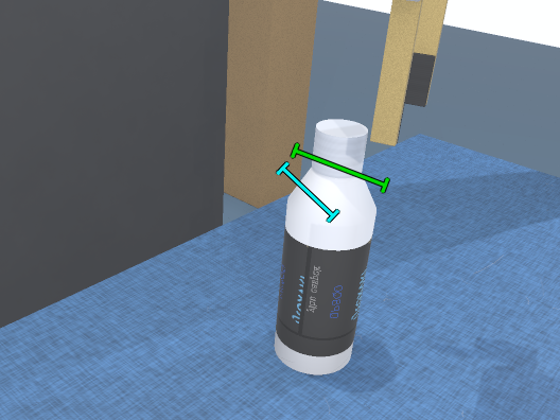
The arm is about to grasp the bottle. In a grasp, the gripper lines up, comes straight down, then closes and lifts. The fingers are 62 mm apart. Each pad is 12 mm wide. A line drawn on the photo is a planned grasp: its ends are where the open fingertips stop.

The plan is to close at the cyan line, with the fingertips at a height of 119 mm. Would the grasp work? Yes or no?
No
